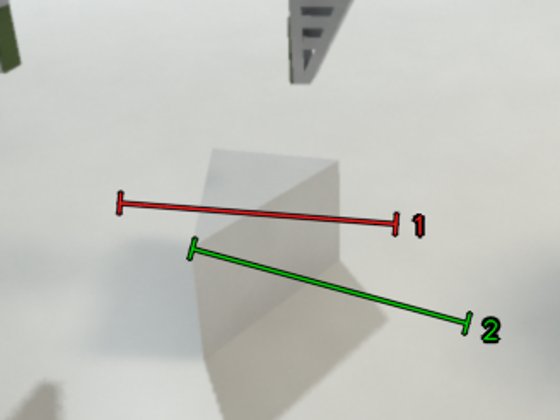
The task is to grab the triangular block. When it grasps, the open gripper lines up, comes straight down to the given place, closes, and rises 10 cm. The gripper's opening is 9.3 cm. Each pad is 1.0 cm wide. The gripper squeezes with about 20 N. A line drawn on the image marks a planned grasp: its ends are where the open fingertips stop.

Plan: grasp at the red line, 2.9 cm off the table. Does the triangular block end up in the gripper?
Yes
